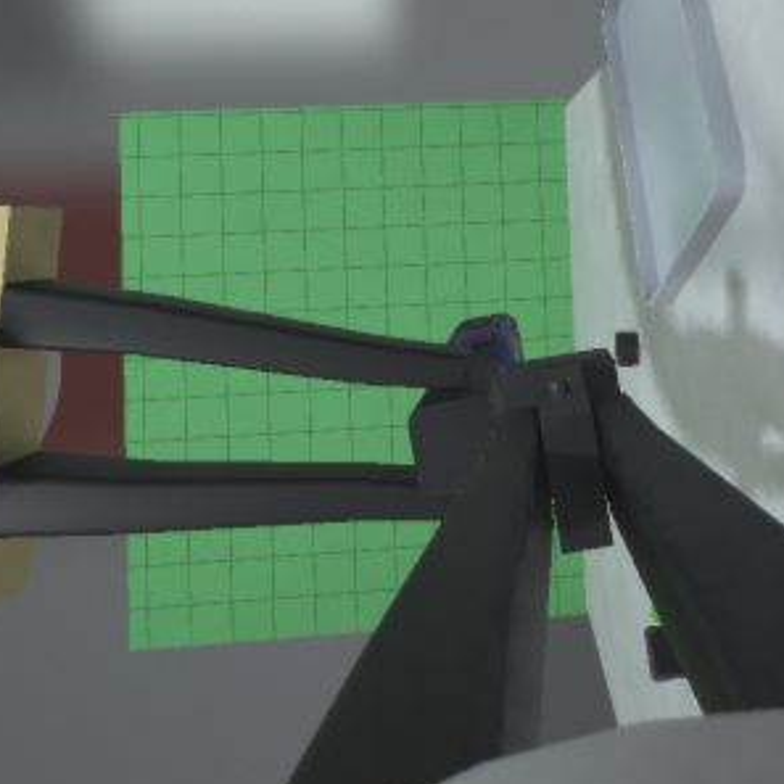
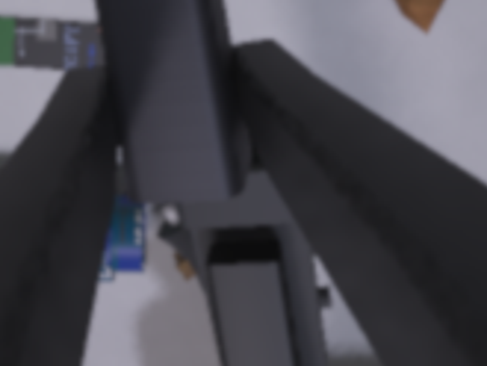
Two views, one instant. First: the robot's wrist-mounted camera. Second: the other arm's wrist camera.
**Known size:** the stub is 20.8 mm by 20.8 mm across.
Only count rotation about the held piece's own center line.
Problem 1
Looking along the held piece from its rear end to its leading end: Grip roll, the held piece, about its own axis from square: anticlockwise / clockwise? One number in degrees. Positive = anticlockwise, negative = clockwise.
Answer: 0
